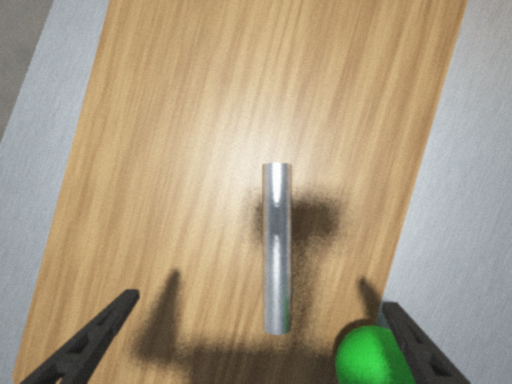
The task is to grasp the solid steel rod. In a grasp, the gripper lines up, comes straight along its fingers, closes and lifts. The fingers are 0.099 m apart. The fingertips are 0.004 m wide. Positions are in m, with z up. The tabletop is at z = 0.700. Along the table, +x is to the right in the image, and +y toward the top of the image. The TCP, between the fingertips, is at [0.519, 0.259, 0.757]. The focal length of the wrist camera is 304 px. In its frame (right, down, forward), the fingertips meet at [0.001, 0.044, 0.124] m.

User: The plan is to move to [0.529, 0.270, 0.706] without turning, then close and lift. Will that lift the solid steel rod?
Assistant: Yes.
